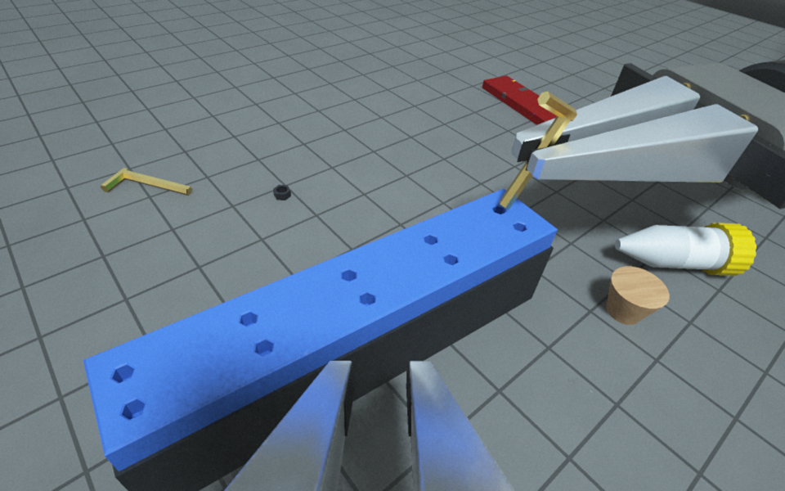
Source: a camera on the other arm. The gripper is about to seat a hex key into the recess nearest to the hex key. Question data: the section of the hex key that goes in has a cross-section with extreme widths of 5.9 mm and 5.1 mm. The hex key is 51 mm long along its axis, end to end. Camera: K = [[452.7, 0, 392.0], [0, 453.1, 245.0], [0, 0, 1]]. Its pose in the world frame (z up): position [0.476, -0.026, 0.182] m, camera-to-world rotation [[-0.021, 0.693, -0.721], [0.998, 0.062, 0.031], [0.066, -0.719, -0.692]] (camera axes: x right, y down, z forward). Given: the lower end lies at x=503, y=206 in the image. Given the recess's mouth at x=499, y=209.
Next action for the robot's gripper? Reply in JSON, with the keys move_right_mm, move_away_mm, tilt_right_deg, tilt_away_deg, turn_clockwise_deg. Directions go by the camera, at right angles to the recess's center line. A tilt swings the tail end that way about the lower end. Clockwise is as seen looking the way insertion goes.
{"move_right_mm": -1.6, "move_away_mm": 0.7, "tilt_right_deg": -17, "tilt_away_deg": -25, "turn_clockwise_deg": -13}
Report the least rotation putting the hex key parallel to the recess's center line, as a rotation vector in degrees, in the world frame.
[24, 17, 0]
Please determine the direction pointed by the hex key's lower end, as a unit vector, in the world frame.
[0.28, -0.41, -0.87]
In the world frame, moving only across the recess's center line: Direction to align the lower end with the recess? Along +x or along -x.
-x
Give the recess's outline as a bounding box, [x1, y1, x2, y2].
[492, 205, 505, 213]
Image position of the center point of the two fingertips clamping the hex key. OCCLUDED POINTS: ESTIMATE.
x=524, y=156
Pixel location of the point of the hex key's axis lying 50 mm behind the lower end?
x=570, y=108
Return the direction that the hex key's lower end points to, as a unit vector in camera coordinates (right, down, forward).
[-0.47, 0.79, 0.38]
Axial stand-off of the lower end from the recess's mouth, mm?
3.1 mm
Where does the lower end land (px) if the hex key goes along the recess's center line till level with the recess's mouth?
x=502, y=211
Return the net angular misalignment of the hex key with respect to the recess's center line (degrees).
30°
